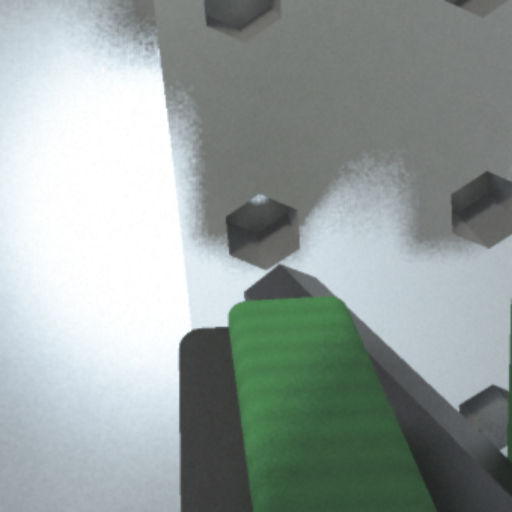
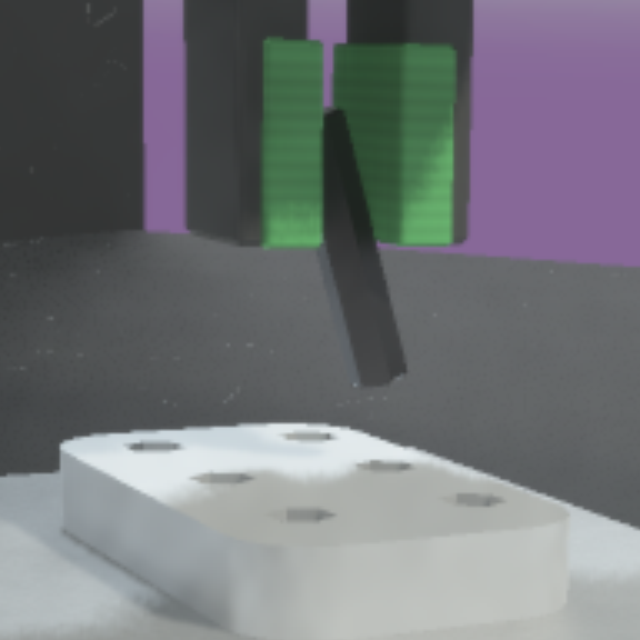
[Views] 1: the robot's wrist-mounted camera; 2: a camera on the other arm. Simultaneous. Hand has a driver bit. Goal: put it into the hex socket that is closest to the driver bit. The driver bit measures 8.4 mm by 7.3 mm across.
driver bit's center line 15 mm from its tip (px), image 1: [358, 391]
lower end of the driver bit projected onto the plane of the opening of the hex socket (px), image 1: [264, 249]
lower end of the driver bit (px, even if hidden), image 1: [279, 302]
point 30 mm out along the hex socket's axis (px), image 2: [388, 250]
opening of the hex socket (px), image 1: [263, 232]
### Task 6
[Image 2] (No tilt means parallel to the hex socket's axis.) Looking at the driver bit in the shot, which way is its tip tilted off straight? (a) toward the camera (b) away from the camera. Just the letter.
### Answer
b
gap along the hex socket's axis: 0.0118 m
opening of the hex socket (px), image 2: [384, 465]
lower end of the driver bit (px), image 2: [379, 380]
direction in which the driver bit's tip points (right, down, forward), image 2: [0.21, 0.92, 0.33]
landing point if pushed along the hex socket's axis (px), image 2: [378, 463]
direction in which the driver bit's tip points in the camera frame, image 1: [-0.26, -0.18, 0.95]
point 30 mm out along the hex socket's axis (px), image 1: [310, 403]
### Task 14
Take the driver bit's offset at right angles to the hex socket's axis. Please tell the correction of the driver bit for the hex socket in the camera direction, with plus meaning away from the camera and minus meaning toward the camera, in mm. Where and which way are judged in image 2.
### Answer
-1.8 mm
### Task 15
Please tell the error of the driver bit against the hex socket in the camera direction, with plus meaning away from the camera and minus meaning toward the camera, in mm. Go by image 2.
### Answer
+1.8 mm
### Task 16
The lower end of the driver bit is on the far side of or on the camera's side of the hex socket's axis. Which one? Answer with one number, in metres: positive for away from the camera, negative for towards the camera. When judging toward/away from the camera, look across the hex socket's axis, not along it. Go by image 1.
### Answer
+0.0020
